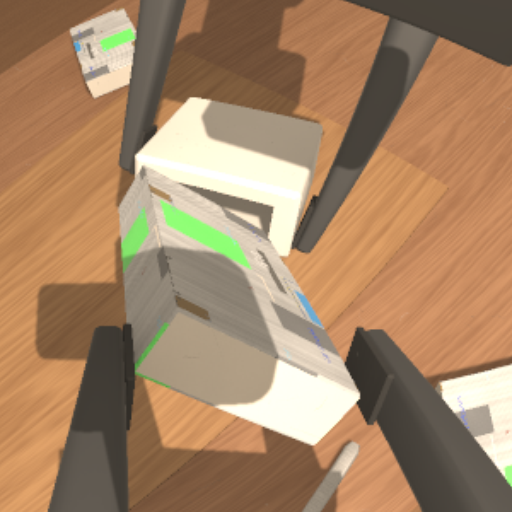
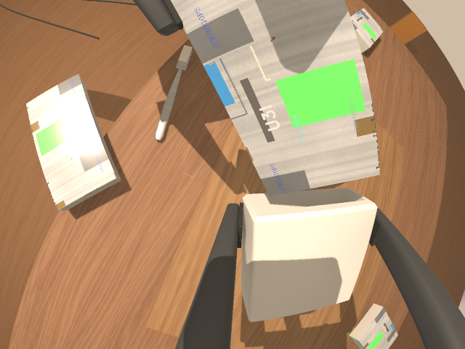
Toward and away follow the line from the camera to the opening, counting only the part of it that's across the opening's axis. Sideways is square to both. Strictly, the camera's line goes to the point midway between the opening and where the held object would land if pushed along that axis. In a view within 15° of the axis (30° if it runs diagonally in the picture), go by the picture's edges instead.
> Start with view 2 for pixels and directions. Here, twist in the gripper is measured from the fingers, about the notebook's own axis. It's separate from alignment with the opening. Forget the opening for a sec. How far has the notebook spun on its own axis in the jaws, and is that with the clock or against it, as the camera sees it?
26.1 degrees with the clock

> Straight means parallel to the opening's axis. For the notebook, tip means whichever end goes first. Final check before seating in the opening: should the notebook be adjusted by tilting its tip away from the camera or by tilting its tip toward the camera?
It should be adjusted by tilting its tip 26.1° toward the camera.

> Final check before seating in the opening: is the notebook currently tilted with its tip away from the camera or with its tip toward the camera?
It is tilted with its tip 26.1° away from the camera.

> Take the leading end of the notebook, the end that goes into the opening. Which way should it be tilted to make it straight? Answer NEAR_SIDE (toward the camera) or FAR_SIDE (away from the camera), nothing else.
NEAR_SIDE

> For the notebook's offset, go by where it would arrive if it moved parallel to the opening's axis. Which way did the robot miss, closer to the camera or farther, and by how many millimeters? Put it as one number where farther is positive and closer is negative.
-5 mm

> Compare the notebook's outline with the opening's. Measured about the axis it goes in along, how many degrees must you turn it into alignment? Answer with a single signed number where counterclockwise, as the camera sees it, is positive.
+26.8 degrees

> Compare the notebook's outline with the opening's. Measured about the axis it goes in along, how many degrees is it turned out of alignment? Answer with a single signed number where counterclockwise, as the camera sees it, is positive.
-26.8 degrees

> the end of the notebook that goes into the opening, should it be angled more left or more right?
left

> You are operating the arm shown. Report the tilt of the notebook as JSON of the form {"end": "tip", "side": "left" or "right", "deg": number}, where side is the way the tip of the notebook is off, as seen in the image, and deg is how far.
{"end": "tip", "side": "right", "deg": 16.1}

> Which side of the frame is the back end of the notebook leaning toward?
Left

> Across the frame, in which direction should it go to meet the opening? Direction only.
left
